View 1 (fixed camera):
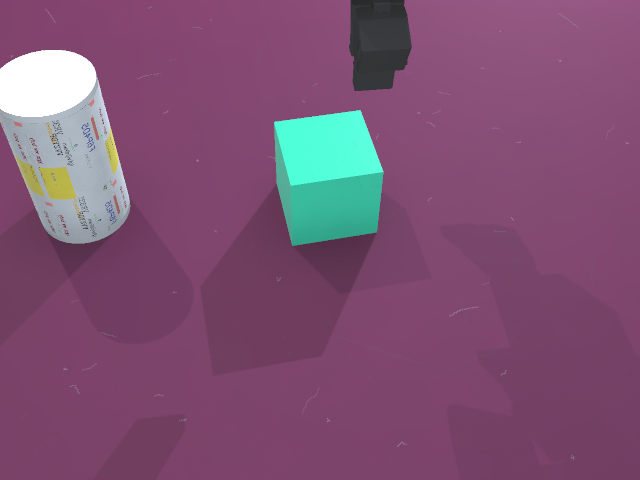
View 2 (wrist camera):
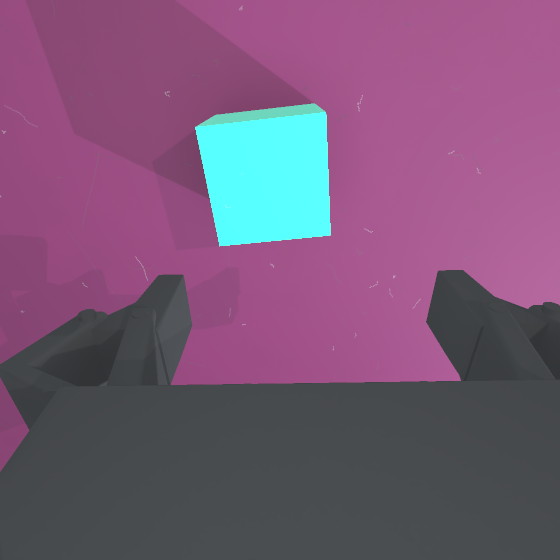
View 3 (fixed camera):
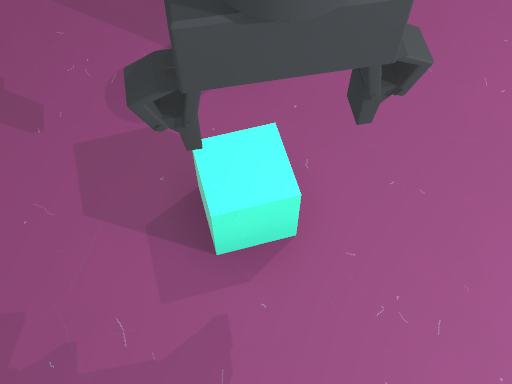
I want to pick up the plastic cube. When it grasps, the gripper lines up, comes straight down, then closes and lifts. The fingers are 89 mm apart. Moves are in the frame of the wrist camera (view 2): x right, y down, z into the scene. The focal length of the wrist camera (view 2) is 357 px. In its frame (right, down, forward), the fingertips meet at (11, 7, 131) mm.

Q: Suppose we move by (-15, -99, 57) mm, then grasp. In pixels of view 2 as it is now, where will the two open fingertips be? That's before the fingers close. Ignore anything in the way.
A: (187, 106) and (357, 103)

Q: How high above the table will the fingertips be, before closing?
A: 44 mm

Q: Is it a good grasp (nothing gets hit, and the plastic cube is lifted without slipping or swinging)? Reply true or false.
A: true

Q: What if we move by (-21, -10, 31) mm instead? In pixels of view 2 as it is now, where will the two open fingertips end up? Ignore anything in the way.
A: (160, 274) and (356, 271)

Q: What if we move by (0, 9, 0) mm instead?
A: (188, 327) and (431, 323)
